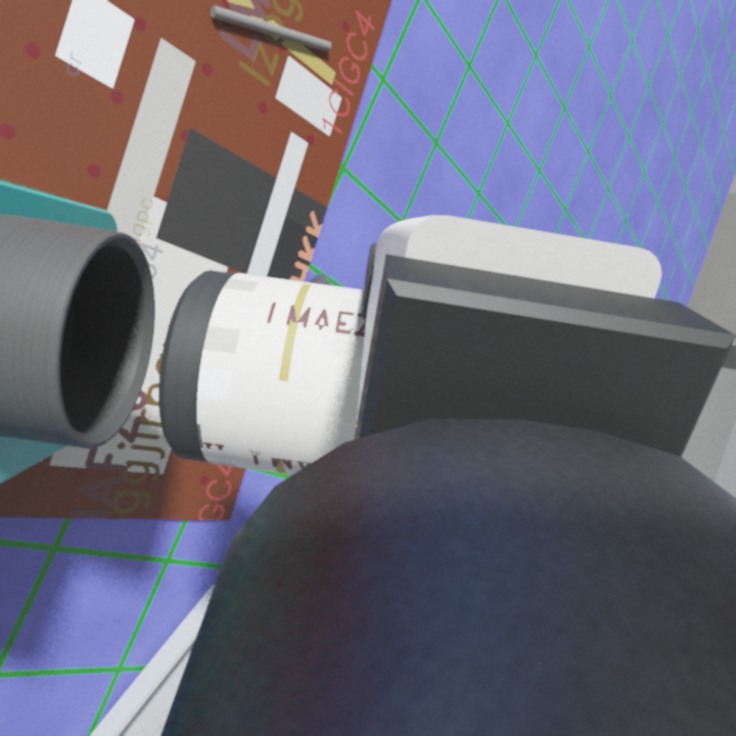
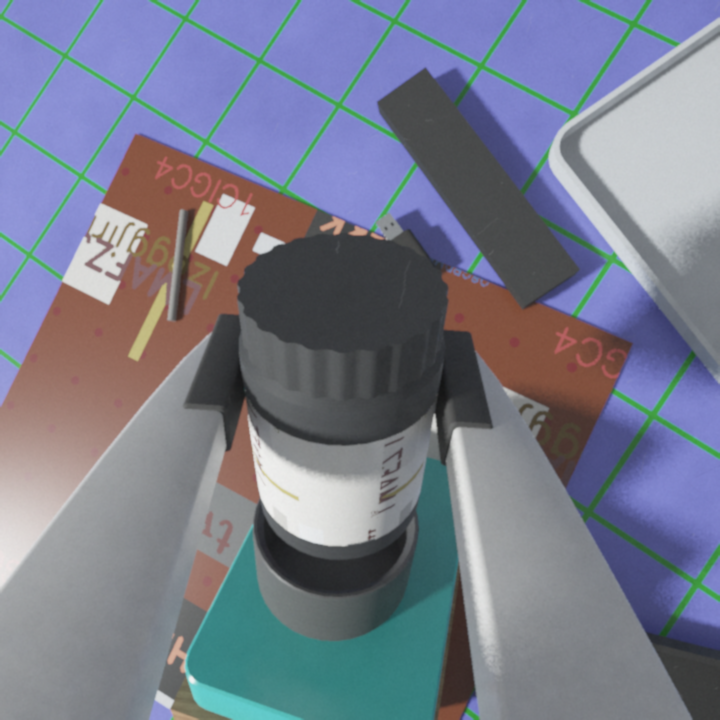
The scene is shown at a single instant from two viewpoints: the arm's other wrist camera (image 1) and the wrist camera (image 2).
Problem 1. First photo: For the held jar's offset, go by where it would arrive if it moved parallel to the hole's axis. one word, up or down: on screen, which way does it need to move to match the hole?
up

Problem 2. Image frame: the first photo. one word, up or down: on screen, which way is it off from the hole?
down

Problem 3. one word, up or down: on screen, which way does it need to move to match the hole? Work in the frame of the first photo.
up

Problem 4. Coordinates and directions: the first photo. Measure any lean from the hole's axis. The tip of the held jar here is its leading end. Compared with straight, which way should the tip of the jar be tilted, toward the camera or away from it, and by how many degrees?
Toward the camera, 3°

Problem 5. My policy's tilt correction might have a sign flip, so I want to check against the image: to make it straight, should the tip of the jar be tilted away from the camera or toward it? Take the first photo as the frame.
The tip should be tilted toward the camera.

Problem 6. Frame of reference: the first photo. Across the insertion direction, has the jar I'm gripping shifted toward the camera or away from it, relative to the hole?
It has shifted toward the camera.

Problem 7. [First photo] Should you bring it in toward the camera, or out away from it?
Out away from it
